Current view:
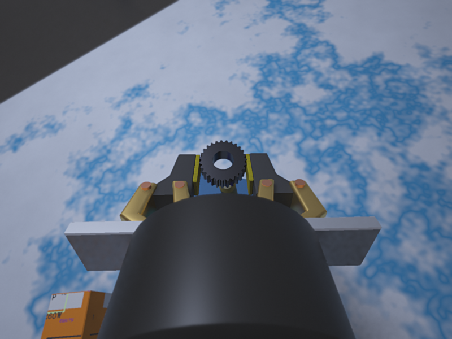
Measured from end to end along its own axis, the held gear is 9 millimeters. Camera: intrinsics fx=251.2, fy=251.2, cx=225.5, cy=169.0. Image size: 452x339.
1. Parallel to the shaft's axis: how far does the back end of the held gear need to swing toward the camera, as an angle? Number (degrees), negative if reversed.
-4.0

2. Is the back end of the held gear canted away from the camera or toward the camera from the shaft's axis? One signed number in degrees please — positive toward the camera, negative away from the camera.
+4.0

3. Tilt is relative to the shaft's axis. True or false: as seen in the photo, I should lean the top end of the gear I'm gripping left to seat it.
True

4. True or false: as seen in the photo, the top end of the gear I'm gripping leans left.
False

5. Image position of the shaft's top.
(226,184)

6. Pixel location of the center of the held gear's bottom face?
(223,167)

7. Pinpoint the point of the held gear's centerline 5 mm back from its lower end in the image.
(223,163)

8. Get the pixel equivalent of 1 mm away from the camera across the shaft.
1.4

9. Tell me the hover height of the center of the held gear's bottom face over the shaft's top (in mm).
23.0 mm

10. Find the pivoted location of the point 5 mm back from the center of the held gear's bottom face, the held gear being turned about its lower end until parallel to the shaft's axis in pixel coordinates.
(221,162)

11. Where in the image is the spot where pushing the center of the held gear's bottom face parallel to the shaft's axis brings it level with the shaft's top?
(228,185)
